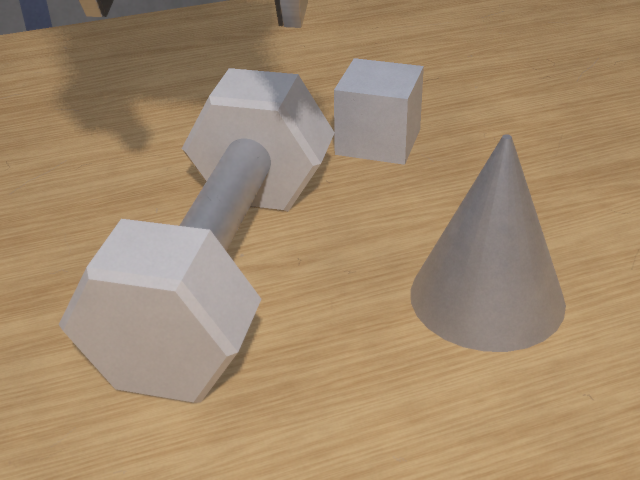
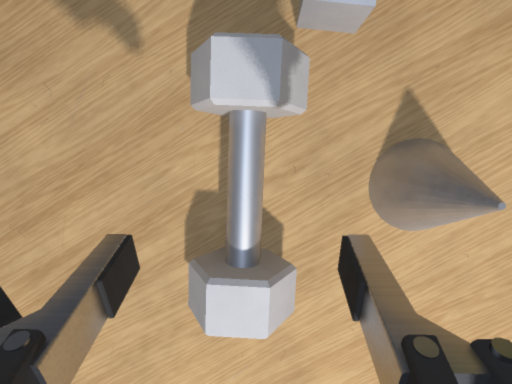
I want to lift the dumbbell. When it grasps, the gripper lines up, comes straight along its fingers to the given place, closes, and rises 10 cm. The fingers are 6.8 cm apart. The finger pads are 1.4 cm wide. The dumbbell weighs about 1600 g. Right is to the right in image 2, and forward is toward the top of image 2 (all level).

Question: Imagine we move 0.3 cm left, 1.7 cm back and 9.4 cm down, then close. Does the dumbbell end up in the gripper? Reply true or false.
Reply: false

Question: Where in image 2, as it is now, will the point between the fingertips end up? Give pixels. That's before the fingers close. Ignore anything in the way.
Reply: [246, 229]

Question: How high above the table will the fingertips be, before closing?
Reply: 4.1 cm
